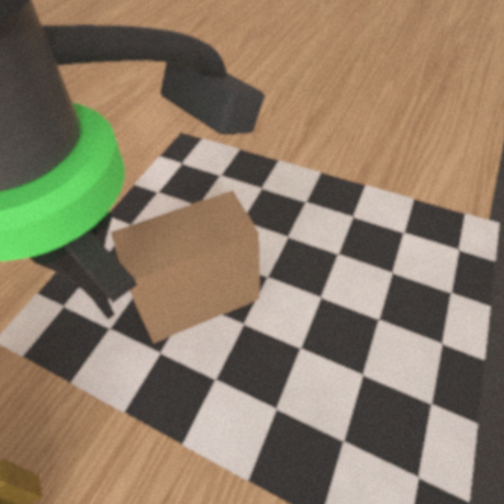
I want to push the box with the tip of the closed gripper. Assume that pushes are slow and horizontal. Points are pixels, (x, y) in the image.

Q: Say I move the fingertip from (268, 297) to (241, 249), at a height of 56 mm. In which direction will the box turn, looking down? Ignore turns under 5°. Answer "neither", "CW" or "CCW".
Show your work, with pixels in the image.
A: In the image, it goes mostly up.
The center of mass is at (192, 268). Projected to the push's height, it's at (189, 258).
The push's line passes right of the center of mass.
Pushing up, right of the center of mass, turns it counterclockwise.
Answer: CCW
